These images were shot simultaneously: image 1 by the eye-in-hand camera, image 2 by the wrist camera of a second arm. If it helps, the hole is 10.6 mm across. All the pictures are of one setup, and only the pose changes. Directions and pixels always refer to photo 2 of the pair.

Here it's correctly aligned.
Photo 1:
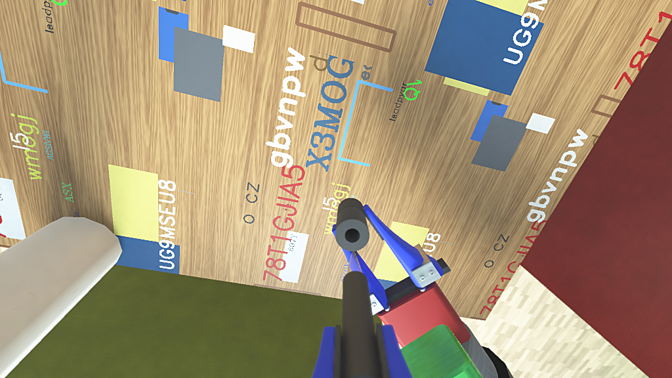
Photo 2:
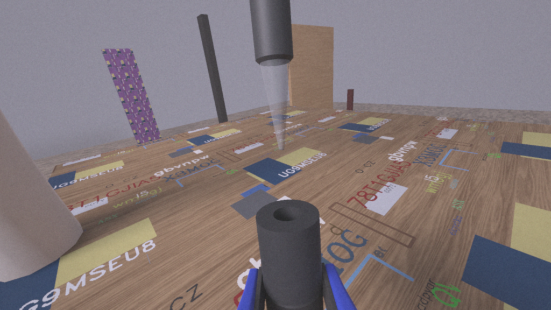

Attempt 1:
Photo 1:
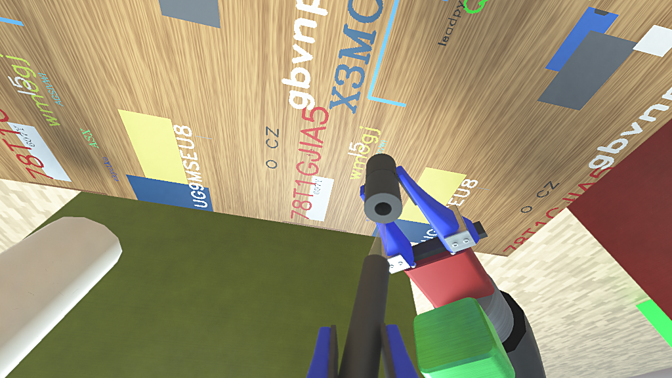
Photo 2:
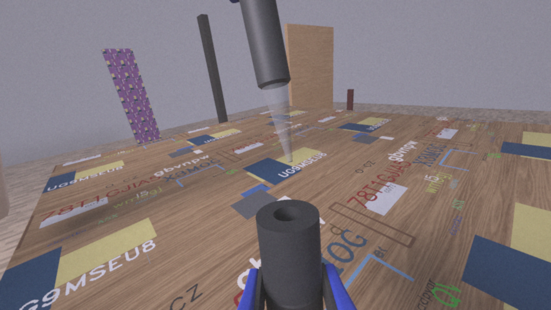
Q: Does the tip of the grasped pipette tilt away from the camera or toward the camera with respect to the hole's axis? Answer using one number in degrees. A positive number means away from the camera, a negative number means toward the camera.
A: -3.7
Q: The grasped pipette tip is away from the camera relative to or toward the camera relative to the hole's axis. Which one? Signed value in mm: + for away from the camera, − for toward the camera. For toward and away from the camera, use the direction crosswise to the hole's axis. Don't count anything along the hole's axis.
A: 5.1
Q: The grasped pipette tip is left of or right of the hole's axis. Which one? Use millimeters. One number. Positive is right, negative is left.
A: 2.7
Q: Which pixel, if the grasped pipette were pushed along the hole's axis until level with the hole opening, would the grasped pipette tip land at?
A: [293, 206]

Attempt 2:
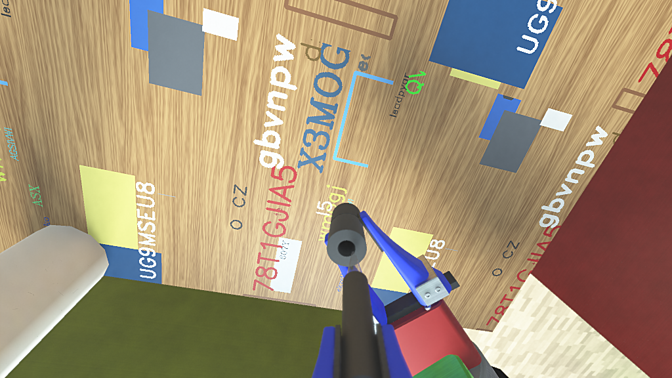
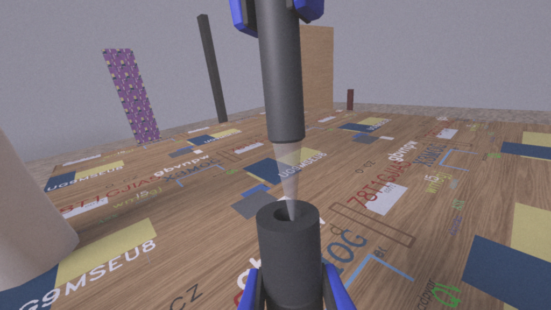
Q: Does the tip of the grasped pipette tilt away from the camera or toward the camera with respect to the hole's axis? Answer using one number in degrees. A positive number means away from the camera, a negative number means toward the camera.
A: 0.0
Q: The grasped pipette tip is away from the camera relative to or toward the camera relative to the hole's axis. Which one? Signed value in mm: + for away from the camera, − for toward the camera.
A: -4.4
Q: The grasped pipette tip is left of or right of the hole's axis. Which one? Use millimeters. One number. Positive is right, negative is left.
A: 1.9
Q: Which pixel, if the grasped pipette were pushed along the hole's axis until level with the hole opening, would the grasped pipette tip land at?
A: [292, 219]

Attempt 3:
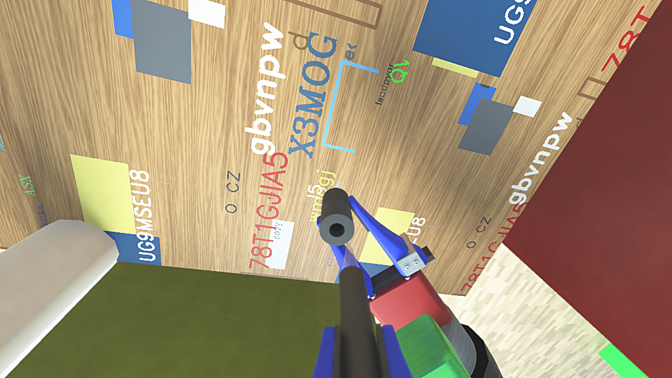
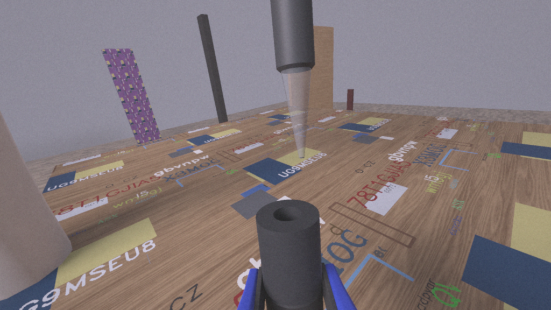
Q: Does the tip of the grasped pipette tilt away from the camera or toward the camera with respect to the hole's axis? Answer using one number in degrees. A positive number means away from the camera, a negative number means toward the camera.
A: -0.1
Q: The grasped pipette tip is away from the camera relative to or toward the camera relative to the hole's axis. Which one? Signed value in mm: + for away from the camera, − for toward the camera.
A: -1.3
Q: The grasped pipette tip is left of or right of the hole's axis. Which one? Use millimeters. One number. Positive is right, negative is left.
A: 6.7
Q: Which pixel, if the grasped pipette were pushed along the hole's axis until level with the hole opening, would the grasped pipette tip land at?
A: [305, 214]

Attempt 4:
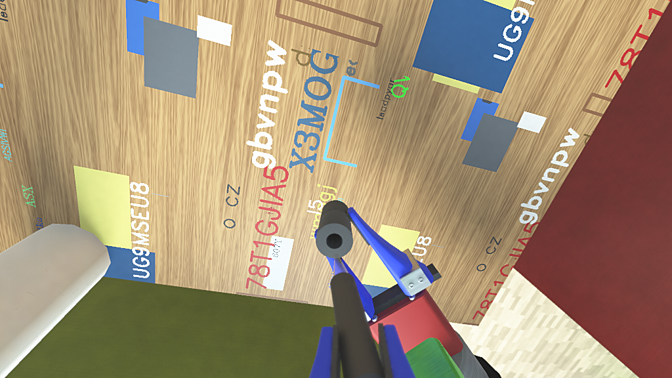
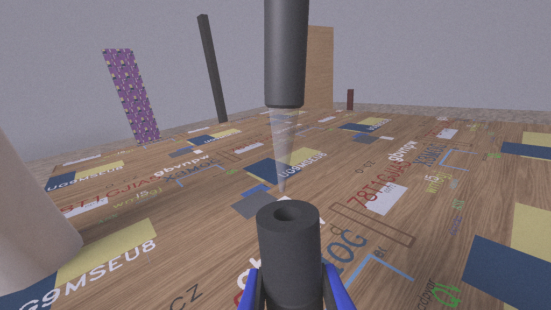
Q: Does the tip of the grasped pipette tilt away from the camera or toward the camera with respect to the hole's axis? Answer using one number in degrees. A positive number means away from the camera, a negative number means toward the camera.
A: 3.6
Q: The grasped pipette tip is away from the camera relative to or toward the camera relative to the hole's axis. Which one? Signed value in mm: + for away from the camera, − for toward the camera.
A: -3.8
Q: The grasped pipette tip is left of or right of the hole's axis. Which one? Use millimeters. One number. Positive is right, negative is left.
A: -1.2
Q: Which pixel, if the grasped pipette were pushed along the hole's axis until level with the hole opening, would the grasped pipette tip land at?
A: [284, 219]

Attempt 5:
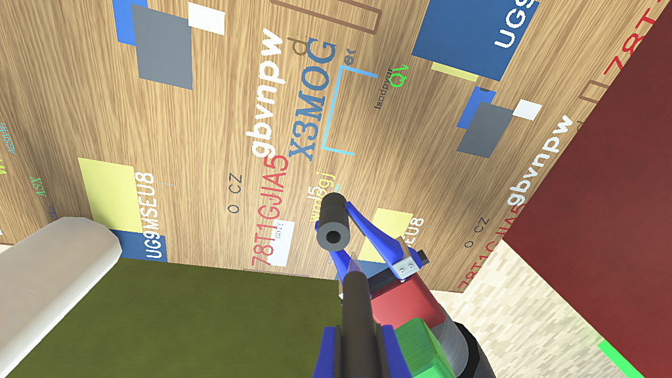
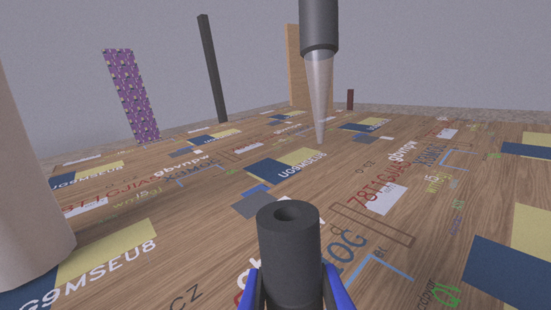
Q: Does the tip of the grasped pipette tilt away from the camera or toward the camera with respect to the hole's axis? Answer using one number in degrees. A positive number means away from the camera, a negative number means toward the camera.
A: -7.5
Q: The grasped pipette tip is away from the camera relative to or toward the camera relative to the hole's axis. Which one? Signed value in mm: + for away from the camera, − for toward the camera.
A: -1.3
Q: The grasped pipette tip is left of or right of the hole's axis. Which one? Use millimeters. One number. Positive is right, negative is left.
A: 13.2
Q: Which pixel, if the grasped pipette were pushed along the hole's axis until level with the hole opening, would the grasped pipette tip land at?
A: [323, 214]
